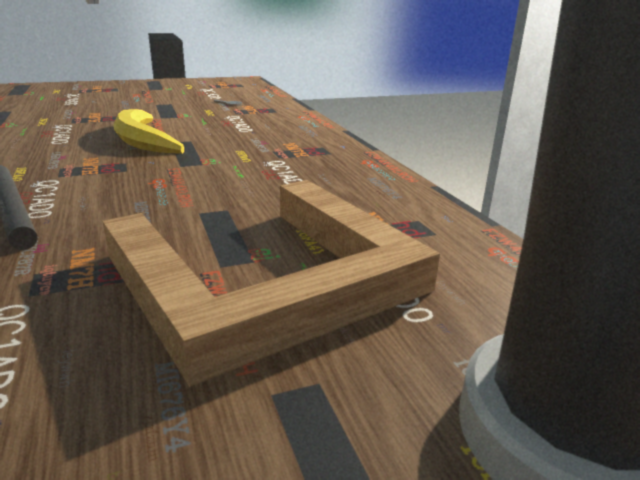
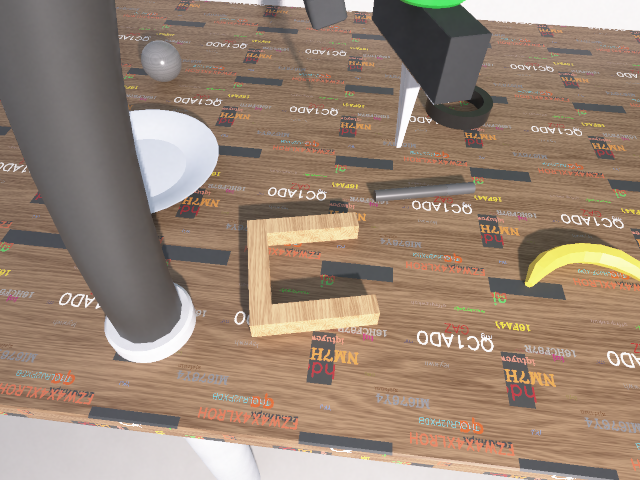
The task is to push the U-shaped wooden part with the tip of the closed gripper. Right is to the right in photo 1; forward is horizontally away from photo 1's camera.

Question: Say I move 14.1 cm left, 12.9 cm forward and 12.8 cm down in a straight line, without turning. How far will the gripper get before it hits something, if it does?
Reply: All the way
